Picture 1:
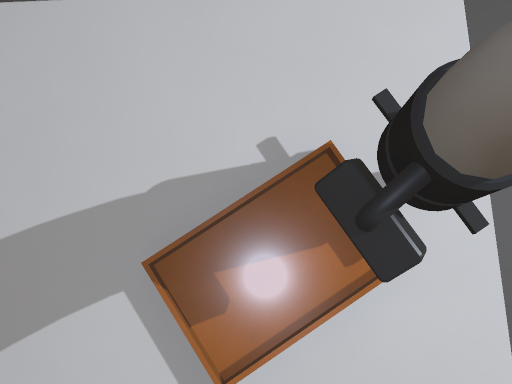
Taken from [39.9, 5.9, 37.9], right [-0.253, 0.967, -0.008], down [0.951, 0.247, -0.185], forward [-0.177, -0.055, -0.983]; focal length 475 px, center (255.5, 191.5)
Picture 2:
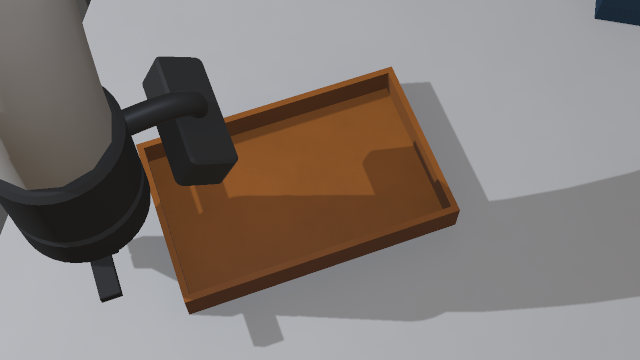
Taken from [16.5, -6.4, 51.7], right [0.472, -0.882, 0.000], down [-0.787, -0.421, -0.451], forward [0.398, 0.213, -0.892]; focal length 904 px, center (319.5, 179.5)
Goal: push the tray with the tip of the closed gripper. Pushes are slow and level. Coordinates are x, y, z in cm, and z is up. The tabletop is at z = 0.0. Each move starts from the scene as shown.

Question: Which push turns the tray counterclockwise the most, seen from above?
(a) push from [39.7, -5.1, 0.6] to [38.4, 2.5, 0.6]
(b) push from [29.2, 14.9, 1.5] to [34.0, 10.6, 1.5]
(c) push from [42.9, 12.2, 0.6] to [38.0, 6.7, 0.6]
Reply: (a)
